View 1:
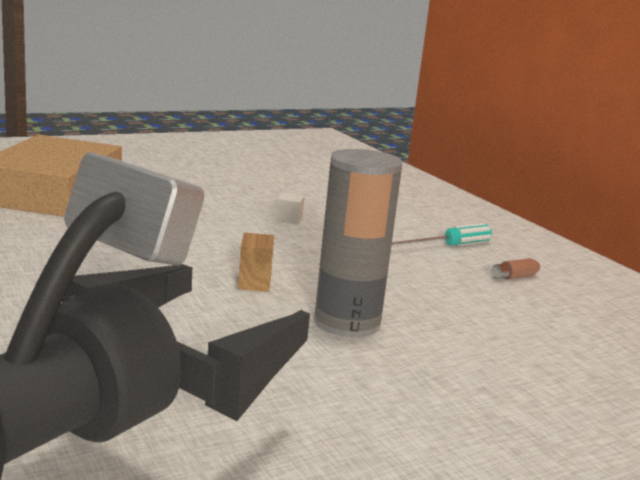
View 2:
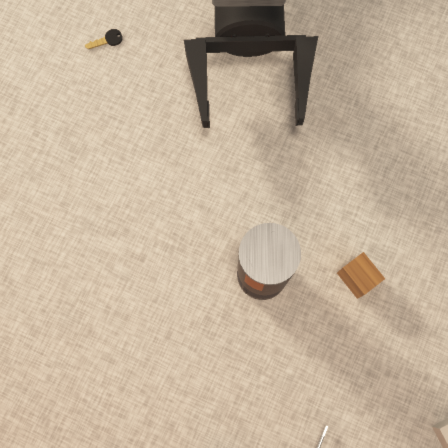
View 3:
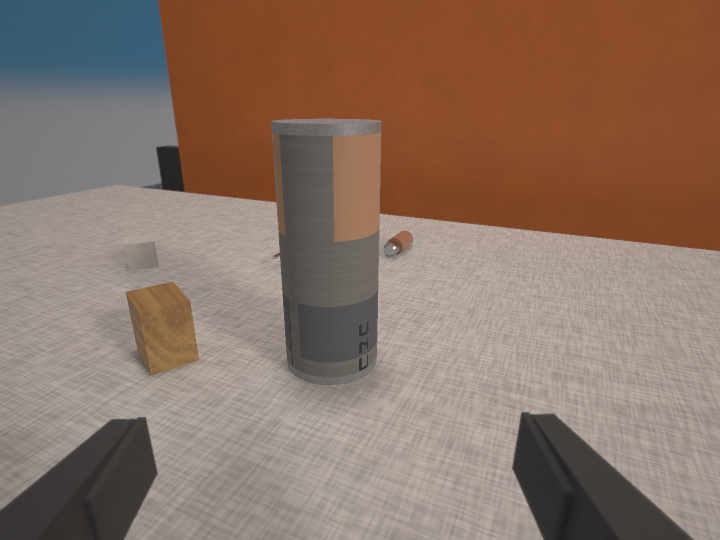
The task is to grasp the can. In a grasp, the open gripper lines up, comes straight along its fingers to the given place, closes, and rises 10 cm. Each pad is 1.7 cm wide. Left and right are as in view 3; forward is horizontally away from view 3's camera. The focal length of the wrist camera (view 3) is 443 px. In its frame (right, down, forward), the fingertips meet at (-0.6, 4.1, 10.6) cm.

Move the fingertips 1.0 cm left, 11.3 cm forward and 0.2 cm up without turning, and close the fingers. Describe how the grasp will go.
The fingers miss it, and close on air.

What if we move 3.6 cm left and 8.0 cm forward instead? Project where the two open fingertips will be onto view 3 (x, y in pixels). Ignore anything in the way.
(150, 301) and (364, 299)

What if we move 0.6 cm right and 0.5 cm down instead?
(180, 462) and (536, 457)

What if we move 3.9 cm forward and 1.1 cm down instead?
(209, 386) and (473, 383)

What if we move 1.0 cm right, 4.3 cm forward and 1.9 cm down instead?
(244, 397) and (495, 394)

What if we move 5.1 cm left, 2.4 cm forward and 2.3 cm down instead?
(33, 447) and (315, 443)

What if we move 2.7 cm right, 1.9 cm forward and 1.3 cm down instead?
(281, 432) and (579, 428)

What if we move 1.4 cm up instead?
(142, 395) and (523, 390)
